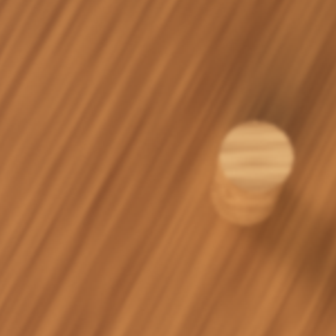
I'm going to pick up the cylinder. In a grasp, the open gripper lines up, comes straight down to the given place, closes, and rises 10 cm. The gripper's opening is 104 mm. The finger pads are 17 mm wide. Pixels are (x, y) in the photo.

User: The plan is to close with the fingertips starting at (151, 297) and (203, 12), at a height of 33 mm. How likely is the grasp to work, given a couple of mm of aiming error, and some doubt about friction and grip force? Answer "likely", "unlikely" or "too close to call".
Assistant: unlikely
